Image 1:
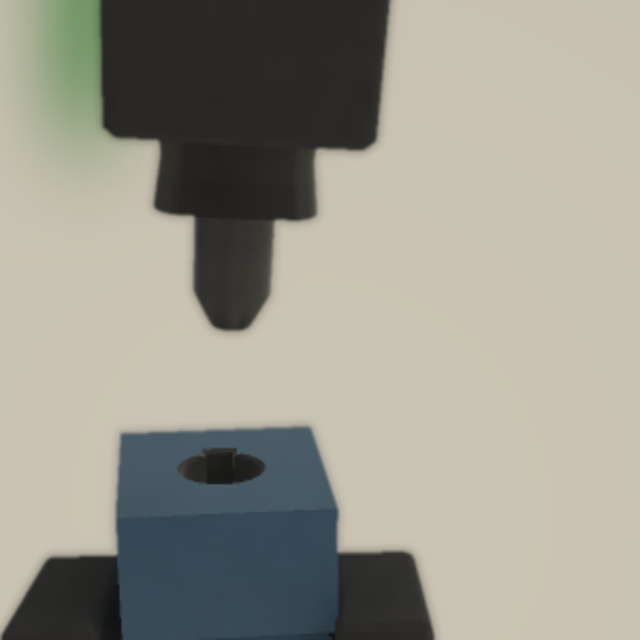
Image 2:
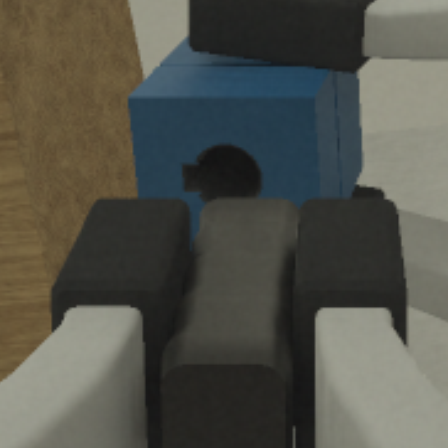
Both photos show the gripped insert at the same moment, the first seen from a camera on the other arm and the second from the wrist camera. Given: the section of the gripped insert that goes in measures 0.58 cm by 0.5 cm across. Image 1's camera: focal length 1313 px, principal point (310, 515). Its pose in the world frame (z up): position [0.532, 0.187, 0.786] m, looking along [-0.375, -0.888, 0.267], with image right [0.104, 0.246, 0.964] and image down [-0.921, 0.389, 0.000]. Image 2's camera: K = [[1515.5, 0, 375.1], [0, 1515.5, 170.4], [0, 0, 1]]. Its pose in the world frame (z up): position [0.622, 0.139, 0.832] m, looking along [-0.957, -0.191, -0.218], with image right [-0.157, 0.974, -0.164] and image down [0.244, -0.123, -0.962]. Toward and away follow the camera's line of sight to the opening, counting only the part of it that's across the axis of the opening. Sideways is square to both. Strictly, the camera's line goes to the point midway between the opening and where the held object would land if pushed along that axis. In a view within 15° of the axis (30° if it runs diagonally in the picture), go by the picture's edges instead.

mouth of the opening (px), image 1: (221, 467)
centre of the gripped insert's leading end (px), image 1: (230, 322)
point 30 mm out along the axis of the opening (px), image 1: (208, 16)
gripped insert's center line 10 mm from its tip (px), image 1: (236, 168)
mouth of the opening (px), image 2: (227, 178)
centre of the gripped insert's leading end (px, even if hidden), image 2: (257, 224)
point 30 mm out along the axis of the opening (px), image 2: (125, 332)
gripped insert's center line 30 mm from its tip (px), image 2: (231, 390)
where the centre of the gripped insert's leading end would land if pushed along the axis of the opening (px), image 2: (286, 171)
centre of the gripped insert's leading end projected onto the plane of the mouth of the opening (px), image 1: (234, 496)
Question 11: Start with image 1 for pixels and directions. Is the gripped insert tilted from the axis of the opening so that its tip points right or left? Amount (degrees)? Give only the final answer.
left, 3°
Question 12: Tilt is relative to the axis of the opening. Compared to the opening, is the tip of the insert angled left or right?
Left.
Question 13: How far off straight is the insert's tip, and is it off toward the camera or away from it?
9°, away from the camera
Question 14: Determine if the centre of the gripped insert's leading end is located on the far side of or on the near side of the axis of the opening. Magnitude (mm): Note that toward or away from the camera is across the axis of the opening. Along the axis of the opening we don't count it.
near side, 5.3 mm
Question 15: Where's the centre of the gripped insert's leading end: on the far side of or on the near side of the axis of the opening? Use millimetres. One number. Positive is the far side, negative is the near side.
-5.3
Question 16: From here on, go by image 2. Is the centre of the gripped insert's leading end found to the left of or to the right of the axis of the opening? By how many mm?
right, 4.1 mm
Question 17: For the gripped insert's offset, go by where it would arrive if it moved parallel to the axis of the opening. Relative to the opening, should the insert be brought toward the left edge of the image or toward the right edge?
It should be brought toward the left edge.
